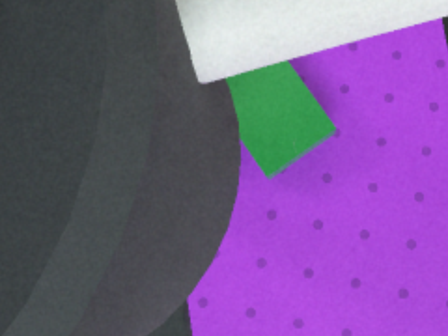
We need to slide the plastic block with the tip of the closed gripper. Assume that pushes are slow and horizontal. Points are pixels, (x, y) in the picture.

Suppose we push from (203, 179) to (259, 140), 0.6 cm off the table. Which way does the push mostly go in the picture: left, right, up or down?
right

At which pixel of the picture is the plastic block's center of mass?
(267, 105)

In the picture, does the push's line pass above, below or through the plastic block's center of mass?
Below it

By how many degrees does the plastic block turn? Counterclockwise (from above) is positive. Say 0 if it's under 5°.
19
